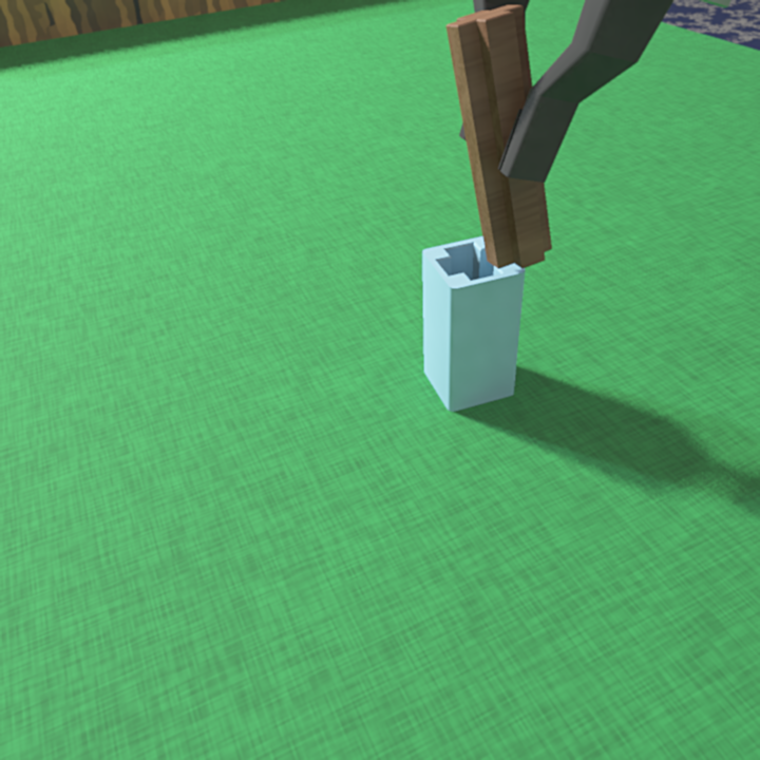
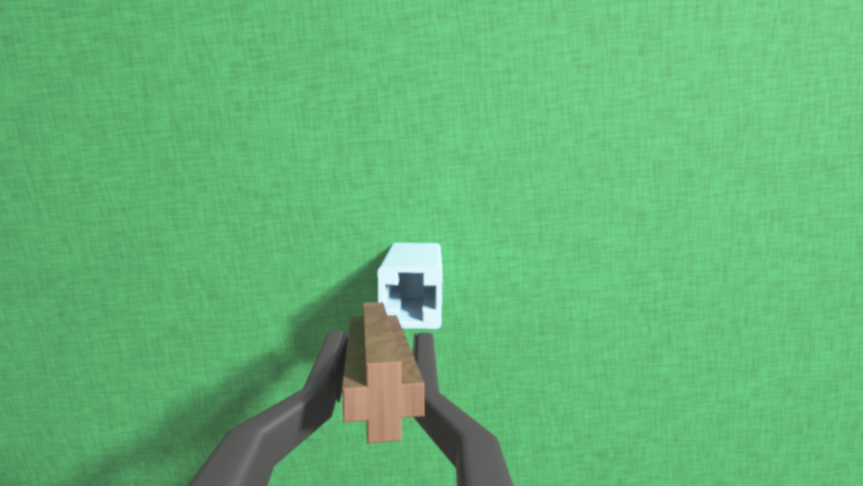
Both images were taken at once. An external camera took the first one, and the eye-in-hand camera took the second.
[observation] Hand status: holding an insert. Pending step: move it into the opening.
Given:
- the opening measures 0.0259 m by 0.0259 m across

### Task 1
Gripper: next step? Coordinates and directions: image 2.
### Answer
Swing the insert's tail end 8° left and 10° to the far side, pivoting on its tip. Move the insert 14 mm right and 16 mm to the near side. Then slide it straight in.
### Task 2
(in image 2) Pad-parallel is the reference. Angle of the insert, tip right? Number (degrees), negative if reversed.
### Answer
-11
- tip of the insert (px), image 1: [519, 256]
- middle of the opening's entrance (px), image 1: [472, 260]
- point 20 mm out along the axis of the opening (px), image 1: [474, 215]
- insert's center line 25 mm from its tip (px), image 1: [510, 193]
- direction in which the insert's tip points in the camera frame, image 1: [0.24, 0.82, 0.52]
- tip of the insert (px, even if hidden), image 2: [373, 325]
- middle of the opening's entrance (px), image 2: [410, 297]
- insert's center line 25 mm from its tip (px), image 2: [375, 340]
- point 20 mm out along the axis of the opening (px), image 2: [407, 312]
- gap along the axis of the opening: 9 mm
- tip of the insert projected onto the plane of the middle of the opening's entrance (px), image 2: [376, 318]
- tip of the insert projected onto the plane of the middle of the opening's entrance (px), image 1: [517, 275]
